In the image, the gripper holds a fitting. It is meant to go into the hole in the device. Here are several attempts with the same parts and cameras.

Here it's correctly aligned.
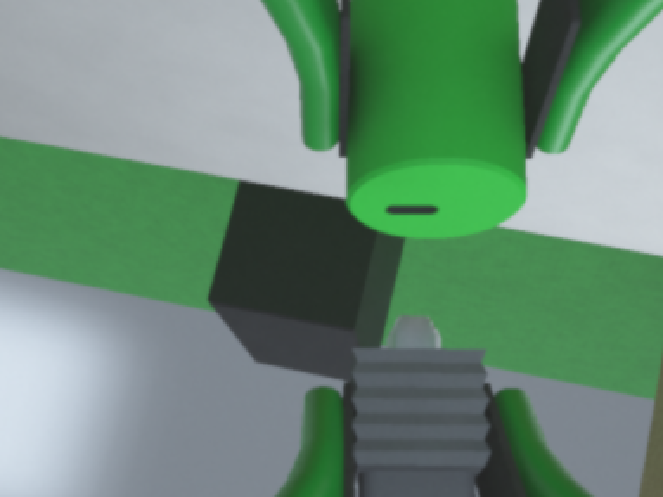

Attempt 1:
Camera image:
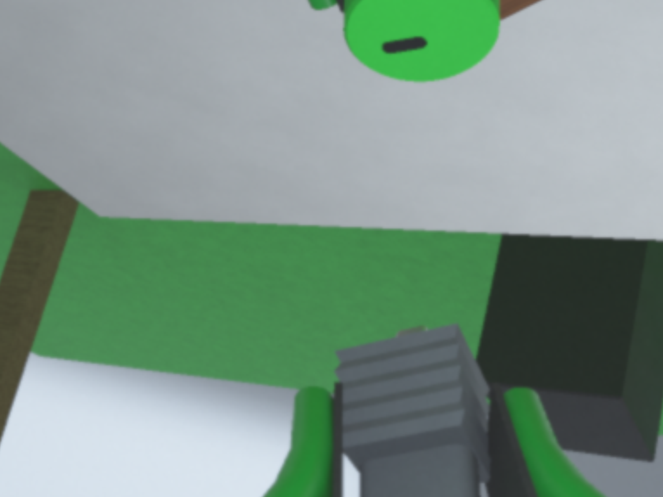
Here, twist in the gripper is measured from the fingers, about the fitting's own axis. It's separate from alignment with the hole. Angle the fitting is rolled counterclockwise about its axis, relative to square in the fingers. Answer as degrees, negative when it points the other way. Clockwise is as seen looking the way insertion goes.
22.0
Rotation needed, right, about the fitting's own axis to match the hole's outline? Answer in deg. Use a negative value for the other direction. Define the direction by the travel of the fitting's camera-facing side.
4.5
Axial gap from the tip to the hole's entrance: 62.9 mm

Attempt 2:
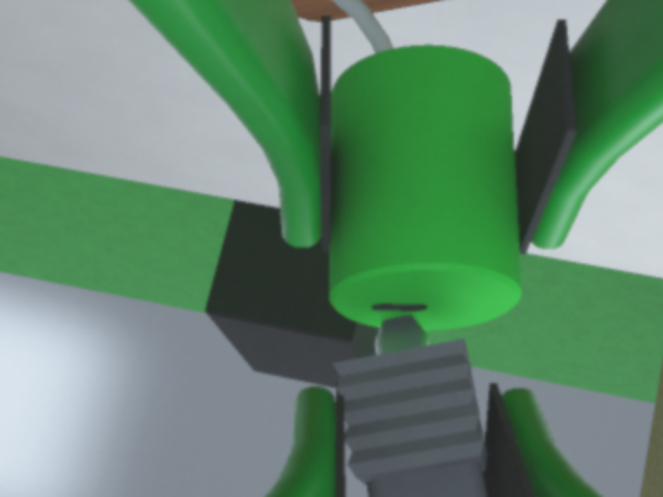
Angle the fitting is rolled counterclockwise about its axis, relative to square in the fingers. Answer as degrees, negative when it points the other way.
11.2
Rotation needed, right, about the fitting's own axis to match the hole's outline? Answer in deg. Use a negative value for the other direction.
11.2
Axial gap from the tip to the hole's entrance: 0.5 mm

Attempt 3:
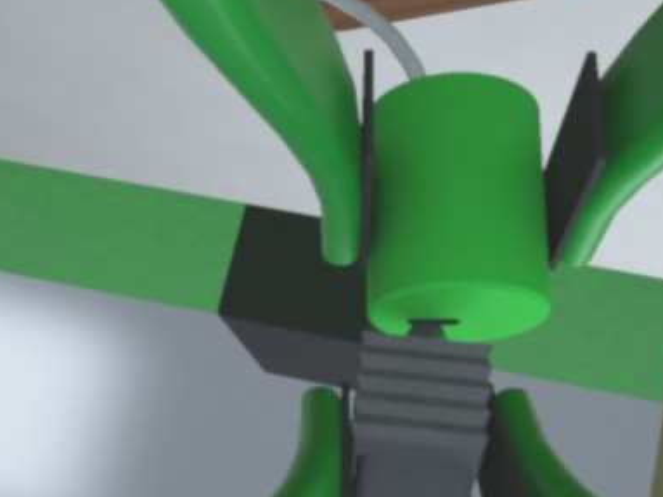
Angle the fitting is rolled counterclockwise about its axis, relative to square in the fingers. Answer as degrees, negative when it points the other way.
0.9
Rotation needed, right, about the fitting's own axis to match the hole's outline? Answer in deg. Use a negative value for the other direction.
1.3
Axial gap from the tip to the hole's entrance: 0.6 mm

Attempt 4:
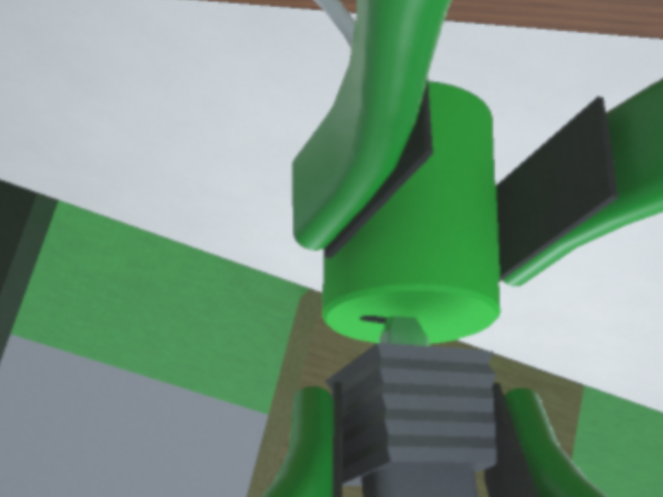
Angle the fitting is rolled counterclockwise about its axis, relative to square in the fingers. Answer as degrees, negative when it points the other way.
-23.7
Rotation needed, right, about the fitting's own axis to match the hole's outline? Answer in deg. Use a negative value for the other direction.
0.2
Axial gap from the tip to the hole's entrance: 1.2 mm

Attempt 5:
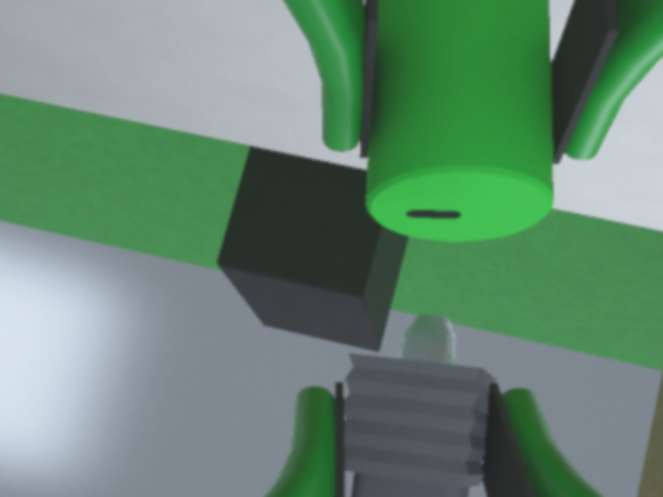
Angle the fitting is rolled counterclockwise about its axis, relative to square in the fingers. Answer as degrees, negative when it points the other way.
16.5
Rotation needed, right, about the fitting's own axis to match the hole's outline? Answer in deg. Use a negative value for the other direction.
15.8
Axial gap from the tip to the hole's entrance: 17.6 mm

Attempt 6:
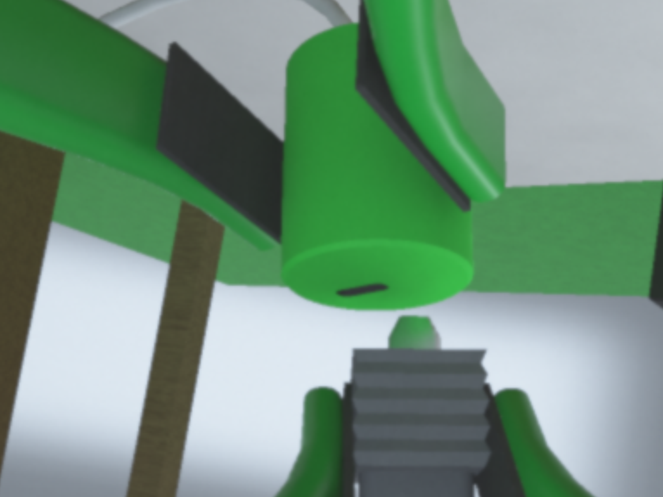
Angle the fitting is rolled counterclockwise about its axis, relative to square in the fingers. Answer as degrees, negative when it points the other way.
0.0
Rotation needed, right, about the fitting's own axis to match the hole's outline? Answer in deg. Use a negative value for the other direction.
-30.3
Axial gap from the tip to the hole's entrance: 3.2 mm

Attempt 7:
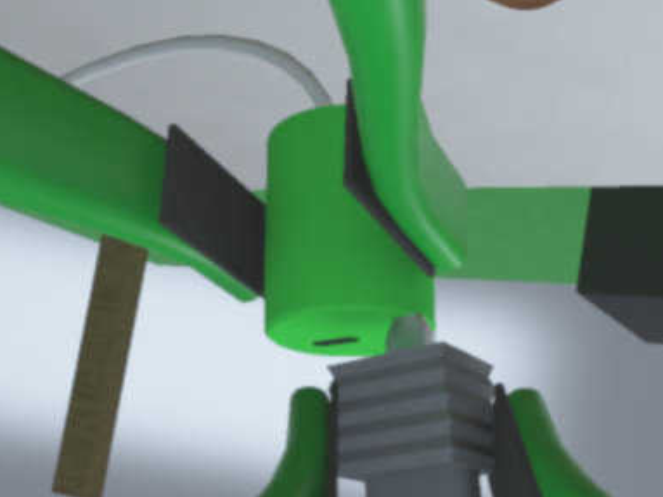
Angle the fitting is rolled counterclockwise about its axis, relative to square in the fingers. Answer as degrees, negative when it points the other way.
31.5
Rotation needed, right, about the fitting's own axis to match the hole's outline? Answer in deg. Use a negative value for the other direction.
5.3
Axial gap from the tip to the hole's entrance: 0.3 mm
